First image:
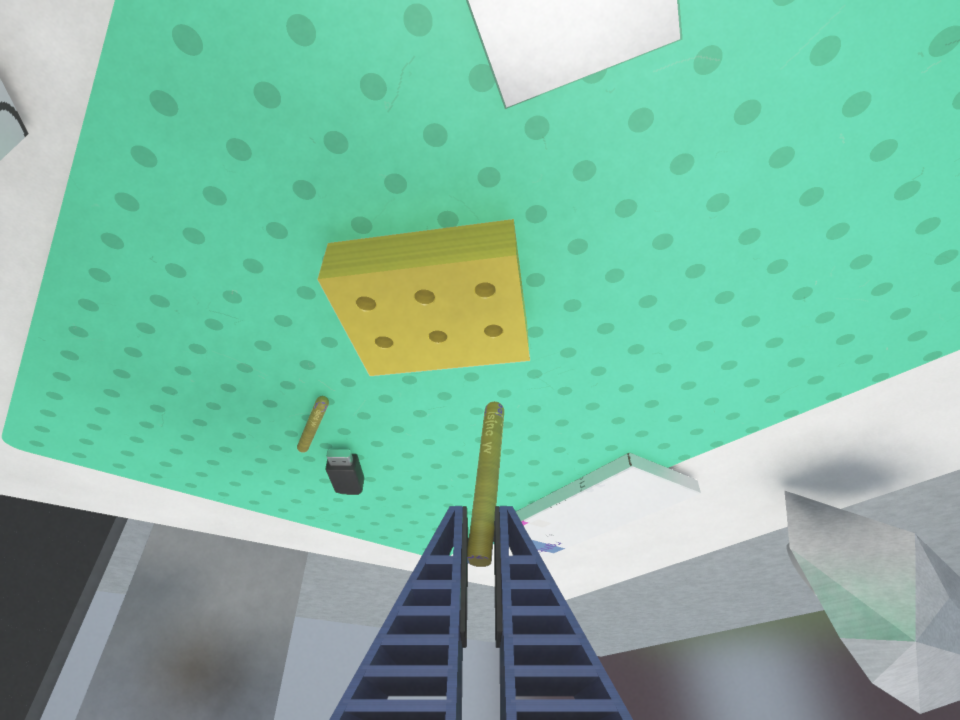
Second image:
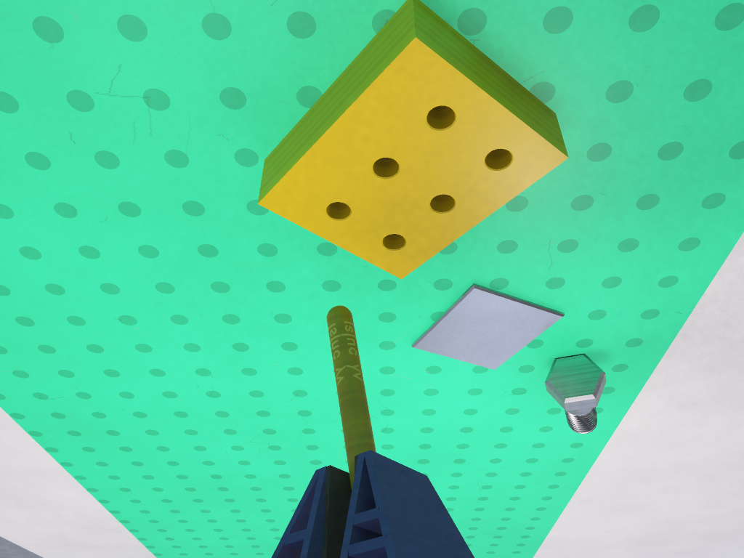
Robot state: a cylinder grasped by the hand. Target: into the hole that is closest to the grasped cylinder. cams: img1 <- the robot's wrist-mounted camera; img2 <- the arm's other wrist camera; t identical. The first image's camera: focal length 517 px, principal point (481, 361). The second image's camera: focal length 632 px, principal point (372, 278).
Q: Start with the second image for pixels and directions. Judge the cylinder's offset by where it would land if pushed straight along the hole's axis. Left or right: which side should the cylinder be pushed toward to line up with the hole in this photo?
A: left
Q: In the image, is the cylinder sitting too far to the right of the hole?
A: Yes
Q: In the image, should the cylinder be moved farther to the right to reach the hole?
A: No
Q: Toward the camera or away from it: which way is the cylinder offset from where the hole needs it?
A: Away
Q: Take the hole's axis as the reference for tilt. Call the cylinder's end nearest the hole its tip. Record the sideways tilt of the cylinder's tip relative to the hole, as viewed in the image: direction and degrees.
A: Left, 10°
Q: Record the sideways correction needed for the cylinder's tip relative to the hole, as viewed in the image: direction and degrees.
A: Right, 10°
